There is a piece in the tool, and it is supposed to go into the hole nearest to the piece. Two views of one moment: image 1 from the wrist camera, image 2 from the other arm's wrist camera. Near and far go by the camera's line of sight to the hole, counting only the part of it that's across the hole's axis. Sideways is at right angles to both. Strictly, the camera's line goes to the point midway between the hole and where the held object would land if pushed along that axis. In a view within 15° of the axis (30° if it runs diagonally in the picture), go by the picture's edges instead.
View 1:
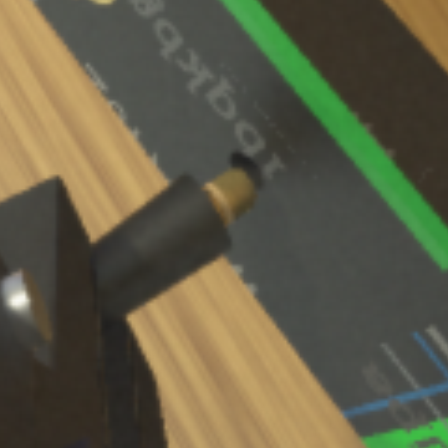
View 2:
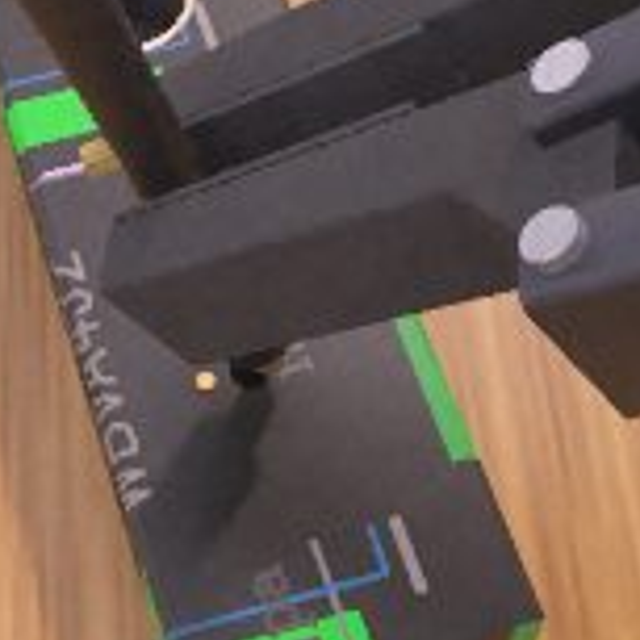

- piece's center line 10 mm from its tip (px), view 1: (175, 233)
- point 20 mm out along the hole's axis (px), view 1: (129, 283)

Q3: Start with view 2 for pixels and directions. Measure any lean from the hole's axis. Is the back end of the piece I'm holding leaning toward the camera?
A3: No.

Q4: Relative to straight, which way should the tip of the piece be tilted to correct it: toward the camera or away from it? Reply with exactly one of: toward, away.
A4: away

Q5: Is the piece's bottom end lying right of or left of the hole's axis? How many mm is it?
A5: right, 2 mm
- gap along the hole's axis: 2 mm

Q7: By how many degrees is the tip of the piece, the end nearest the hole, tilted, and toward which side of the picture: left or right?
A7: 18° to the right

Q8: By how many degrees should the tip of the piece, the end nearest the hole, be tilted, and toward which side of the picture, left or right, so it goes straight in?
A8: 18° to the left
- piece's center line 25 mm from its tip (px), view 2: (196, 225)
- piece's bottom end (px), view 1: (247, 183)
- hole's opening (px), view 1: (246, 170)
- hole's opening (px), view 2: (251, 370)

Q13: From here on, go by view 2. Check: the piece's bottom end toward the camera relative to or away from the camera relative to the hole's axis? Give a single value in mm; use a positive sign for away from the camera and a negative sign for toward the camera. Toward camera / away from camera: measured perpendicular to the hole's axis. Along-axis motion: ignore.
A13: 0
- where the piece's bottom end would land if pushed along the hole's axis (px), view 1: (260, 171)
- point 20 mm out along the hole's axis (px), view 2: (249, 267)
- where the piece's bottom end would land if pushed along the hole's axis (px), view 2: (271, 371)
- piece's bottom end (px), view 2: (272, 360)
